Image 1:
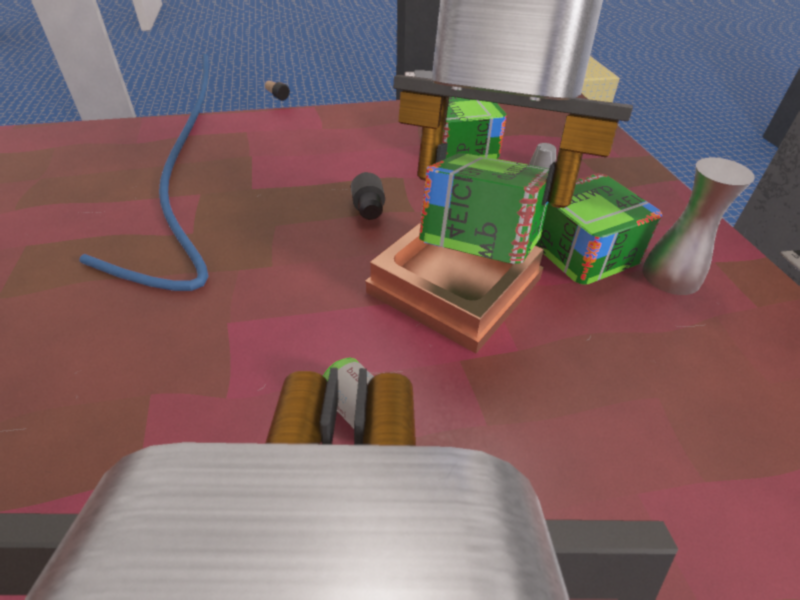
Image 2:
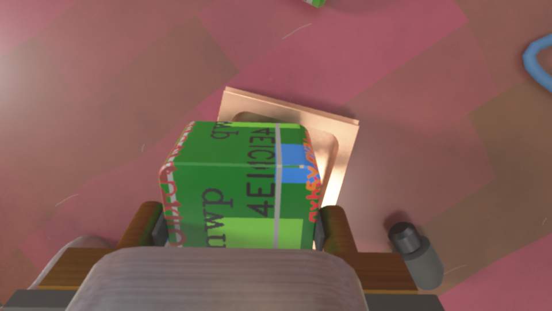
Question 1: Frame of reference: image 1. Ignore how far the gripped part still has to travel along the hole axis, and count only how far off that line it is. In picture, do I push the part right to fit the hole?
No
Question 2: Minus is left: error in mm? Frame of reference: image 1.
10.7 mm
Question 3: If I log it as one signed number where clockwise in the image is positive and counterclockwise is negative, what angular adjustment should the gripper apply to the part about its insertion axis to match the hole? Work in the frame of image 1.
11.9°
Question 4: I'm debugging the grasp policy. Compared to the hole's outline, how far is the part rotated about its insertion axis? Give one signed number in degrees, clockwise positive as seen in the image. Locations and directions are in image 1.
-11.9°
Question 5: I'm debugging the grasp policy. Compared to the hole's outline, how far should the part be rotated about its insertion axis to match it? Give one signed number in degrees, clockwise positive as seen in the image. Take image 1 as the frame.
11.9°
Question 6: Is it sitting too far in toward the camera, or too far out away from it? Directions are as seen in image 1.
Too far in toward the camera
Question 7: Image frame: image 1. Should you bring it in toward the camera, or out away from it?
Out away from it
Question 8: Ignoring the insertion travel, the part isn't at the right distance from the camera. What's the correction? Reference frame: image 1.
Move it farther from the camera.
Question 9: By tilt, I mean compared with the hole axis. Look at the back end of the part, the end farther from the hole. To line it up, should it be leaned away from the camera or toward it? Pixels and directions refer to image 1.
Toward it
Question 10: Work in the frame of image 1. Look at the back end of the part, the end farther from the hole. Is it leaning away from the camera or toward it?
Away
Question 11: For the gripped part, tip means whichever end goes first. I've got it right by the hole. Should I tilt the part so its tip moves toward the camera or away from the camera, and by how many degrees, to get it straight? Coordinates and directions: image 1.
Tip away from the camera, 17.7°
